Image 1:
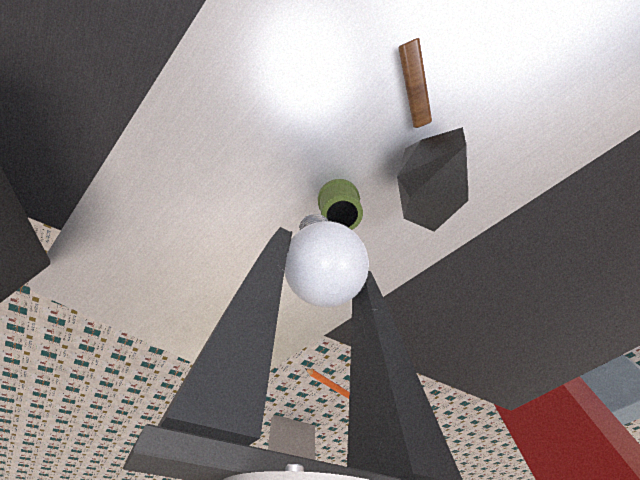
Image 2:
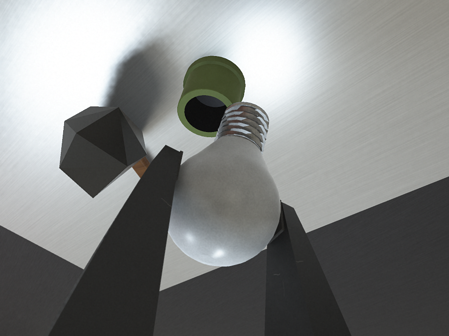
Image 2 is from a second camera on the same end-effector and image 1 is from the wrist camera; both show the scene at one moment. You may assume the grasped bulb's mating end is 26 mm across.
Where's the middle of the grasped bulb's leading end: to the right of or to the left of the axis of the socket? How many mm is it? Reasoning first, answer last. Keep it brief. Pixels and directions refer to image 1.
Leading end at (314, 227), socket at (342, 215)
Gap along the axis ≈ 9.2 mm
Pushed straight in, it lands at (314, 222)
Its miss has a component of 29.0 px to the left
Scale that way ≈ 1.19 px/mm
Offset = 29.0 / 1.19 = 24.4 mm
Answer: 24.4 mm left
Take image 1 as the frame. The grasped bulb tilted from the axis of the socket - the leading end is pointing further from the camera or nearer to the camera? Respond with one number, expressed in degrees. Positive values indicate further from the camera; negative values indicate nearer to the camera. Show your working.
If it were straight, the grasped bulb would be seen about 30° from end-on
It's seen about 24° from end-on
Its back end leans 30 - 24 = 6° nearer to the camera, so its leading end points further from the camera
Answer: 6
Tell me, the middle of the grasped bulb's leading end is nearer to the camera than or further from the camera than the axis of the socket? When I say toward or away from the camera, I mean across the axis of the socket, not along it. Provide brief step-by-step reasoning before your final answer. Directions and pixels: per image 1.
Image 1: leading end at (314, 227), socket at (342, 215)
Image 2: leading end at (246, 118), socket at (206, 114)
Let g be the gap along the axis, d the offset away from image 1's camera, and s the offset to the right in image 1
s ≈ -24.3 mm
In image 1 it looks 4.7 mm out along the axis: 0.48 g + 0.87 d + 0.1 s = 4.7
In image 2 it looks -3.7 mm out along the axis: 0.62 g - 0.73 d + 0.29 s = -3.7
Solving: g = 9.1 mm, d = 3.2 mm
Answer: Further
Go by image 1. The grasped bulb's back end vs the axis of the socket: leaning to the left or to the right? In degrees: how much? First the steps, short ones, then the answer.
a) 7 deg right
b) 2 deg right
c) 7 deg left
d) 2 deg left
Leading end at (314, 227)
50 mm back along its center line: (324, 257)
If it were straight, that would be at (315, 266)
The difference has a component of 9.4 px to the right
At about 1.53 px/mm, that's 9.4 / 1.53 = 6.1 mm
Its back end leans asin(6.1 / 50) = 7° that way, so its leading end points to the left
Answer: a
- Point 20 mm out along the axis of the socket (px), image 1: (345, 227)
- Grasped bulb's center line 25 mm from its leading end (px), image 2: (236, 152)
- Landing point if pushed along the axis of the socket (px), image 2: (248, 108)
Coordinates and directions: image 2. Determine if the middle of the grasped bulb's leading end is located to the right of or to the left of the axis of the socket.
Right
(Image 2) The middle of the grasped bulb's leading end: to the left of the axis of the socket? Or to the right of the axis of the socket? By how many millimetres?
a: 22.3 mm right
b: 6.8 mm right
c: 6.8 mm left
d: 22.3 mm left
a
